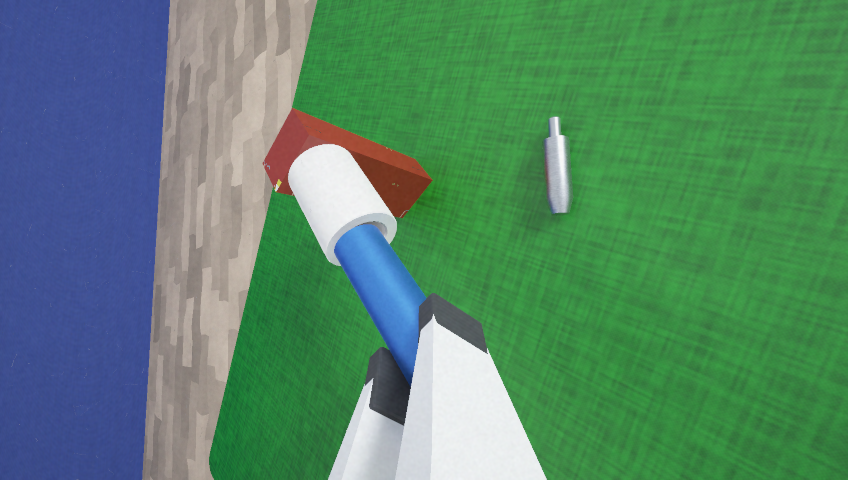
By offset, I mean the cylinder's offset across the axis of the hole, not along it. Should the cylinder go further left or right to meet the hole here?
right
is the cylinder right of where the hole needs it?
no
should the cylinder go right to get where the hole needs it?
yes
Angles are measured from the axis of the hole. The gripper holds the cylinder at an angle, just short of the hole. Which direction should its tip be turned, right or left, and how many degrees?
Right, 2 degrees
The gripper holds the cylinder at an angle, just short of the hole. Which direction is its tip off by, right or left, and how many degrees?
Left, 2 degrees
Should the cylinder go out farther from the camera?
Yes
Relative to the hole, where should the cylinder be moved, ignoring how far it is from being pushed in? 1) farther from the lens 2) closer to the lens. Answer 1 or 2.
1
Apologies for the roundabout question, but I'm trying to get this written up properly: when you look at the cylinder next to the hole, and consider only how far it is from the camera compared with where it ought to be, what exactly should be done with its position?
Move it farther from the camera
